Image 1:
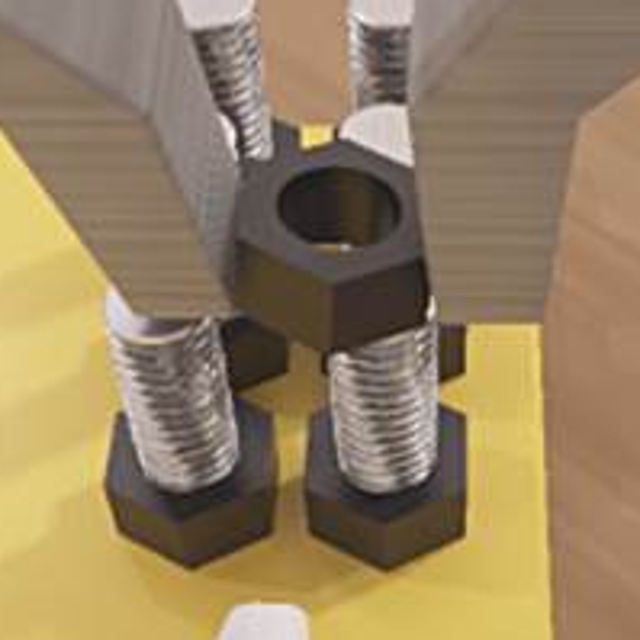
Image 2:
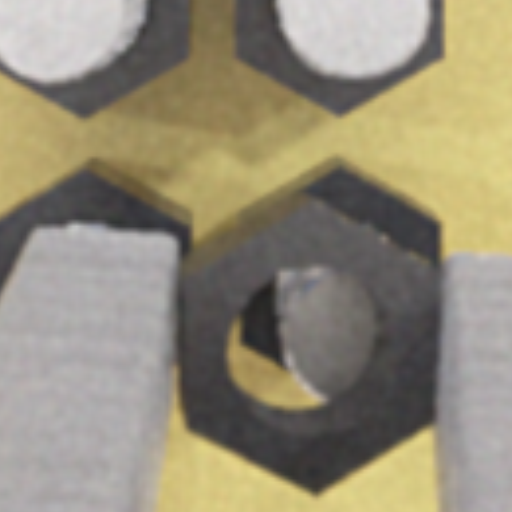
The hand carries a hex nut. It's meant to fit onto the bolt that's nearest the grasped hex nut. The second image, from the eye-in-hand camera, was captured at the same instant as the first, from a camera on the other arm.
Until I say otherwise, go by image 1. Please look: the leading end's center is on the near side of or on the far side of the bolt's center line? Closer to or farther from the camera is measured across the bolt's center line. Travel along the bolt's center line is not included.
Far side
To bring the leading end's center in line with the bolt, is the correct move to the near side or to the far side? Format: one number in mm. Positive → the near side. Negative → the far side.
1.2
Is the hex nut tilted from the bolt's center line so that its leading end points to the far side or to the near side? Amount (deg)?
2° to the near side
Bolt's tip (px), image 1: (379, 300)
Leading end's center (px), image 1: (334, 284)
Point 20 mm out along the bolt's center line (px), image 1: (370, 111)
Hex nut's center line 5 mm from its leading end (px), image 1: (337, 239)
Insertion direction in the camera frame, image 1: [0.03, 0.58, 0.82]
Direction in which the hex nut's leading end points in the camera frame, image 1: [-0.07, 0.60, 0.79]
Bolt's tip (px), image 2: (355, 338)
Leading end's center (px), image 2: (296, 329)
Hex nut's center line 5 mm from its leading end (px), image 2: (306, 342)
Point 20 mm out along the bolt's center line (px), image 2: (374, 412)
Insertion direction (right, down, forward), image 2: [-0.14, -0.17, 0.97]
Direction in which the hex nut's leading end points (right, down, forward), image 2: [-0.24, -0.14, 0.96]
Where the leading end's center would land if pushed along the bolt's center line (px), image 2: (296, 326)
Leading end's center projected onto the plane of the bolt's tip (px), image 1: (335, 293)
